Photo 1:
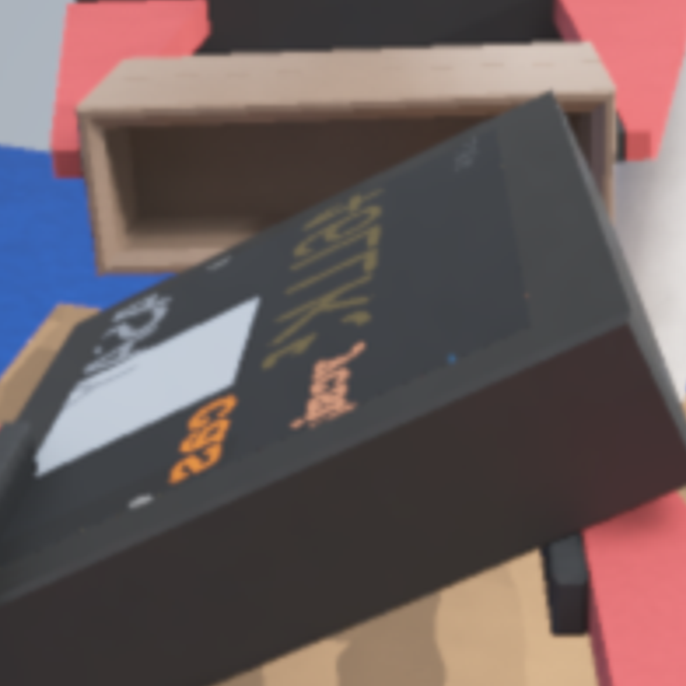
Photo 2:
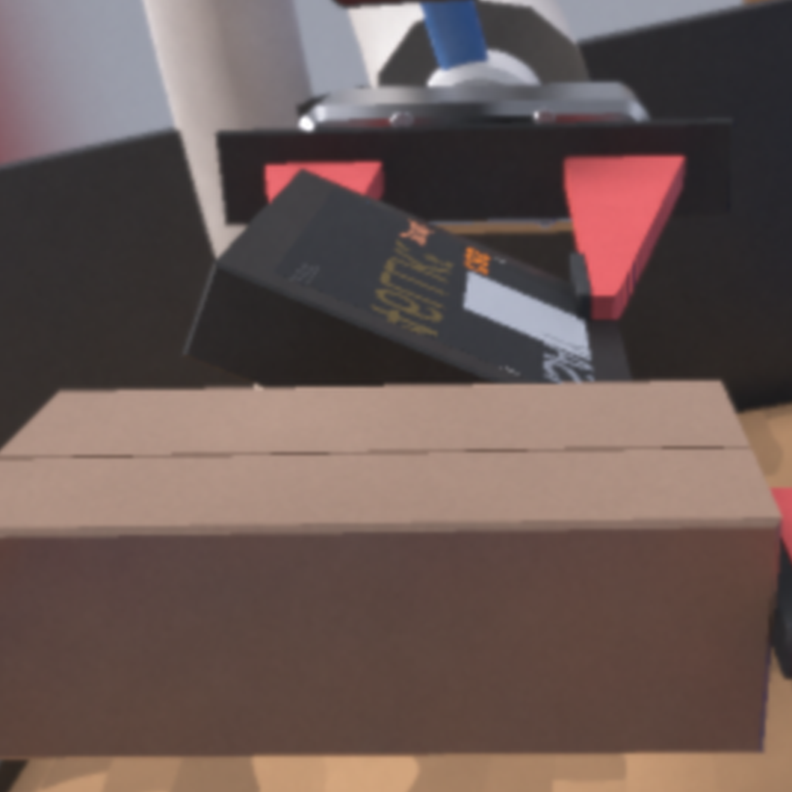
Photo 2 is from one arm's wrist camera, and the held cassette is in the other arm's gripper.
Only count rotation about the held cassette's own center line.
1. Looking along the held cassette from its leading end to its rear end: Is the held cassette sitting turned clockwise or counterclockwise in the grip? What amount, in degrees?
Clockwise, 25°
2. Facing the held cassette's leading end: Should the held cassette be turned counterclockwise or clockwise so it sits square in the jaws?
Counterclockwise
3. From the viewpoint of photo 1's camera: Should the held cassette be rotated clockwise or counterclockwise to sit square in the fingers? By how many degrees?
Clockwise, 25°
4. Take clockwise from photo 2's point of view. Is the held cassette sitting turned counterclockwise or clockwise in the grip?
Clockwise
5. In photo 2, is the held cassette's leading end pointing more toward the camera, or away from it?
Toward
